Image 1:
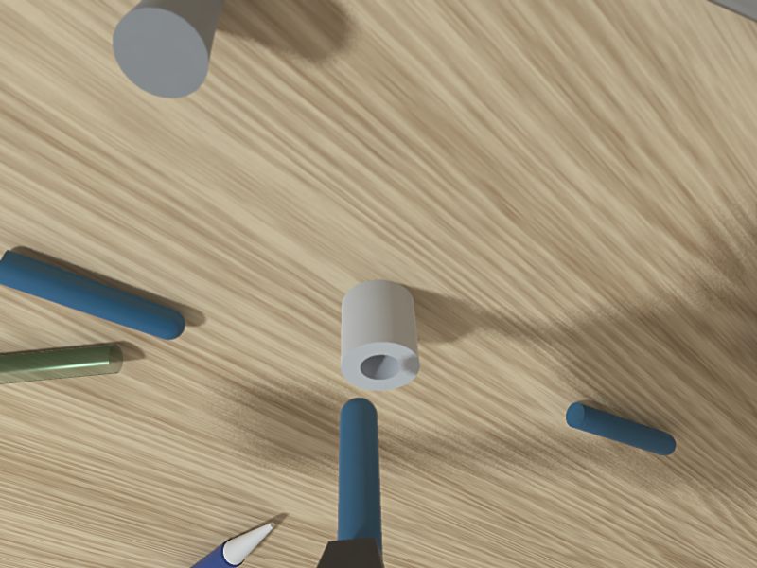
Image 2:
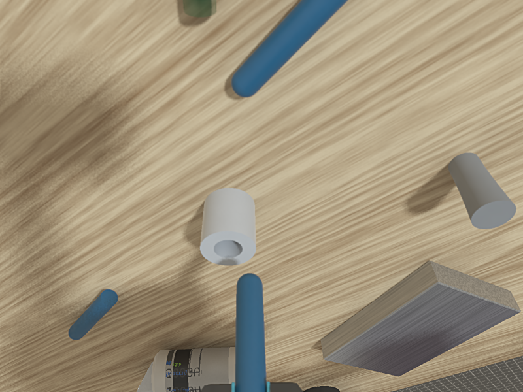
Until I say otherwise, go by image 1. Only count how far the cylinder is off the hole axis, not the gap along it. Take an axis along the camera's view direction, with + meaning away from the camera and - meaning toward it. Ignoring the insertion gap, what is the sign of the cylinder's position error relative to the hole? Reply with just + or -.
-

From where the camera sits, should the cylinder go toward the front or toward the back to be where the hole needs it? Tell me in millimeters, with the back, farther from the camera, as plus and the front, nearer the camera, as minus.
+6.7 mm

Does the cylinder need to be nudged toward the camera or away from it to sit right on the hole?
Away from it

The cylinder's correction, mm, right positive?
5.3 mm

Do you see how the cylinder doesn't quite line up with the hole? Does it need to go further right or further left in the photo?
It needs to go further right.

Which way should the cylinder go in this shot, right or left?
It should go right.
